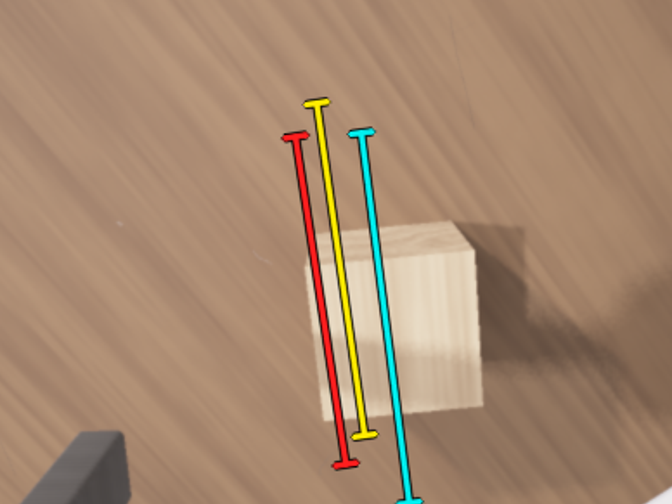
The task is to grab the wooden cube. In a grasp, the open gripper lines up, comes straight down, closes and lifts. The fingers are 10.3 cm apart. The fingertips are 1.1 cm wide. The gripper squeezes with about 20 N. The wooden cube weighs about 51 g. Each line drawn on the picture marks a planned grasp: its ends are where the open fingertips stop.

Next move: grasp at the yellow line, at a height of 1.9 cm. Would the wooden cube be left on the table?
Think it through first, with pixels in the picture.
Open fingertips: [316, 103] and [364, 435]
Way in: clear.
The fingers overlap it by 2.5 cm from their tips.
Width at the pads: 4.4 cm
Once gripped, the pads press on it head-on.
Weight: about 51 g
Center of mass: [392, 313], 1.4 cm horizontally from the middle of where it's gripped
The pads can hold that.
Answer: No.
